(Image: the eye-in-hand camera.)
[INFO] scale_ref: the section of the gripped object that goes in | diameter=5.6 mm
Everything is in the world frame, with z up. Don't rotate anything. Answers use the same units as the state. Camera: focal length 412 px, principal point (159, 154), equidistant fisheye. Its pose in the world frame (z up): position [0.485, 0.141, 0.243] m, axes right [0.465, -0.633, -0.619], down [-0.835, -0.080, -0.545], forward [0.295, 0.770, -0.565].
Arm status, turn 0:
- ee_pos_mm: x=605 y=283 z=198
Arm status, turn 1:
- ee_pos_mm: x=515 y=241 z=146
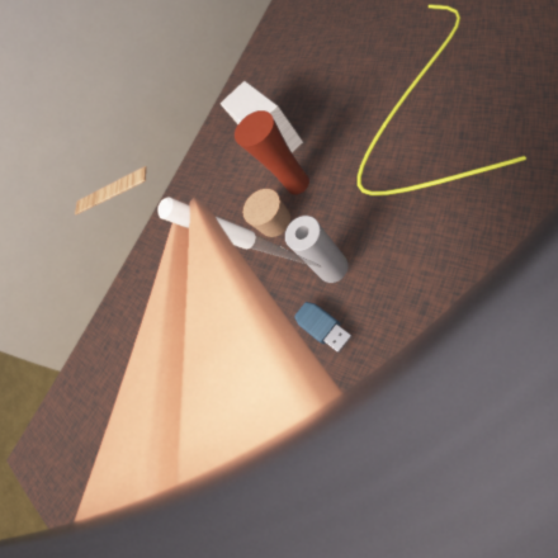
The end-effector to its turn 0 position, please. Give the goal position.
x=605 y=283 z=198

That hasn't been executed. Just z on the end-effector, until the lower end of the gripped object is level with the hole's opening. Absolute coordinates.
x=515 y=241 z=132

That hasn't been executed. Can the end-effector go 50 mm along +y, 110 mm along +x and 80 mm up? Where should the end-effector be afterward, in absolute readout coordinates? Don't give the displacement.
x=625 y=291 z=226
